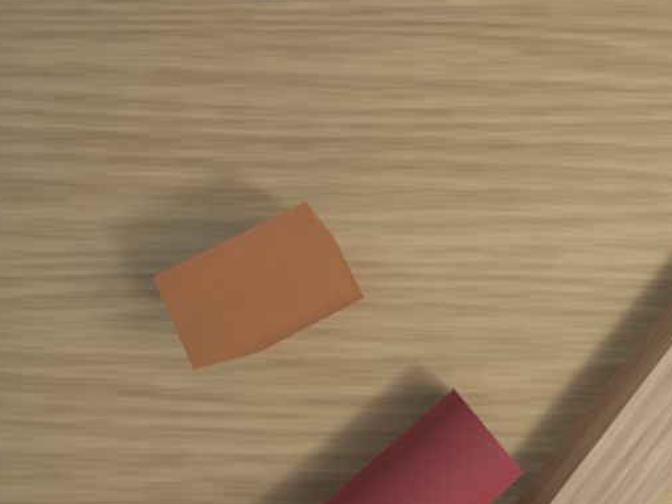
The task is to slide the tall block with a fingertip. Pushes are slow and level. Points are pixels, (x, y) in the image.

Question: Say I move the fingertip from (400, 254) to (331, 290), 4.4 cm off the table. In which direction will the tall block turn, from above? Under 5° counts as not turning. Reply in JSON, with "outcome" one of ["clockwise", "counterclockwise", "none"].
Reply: {"outcome": "clockwise"}
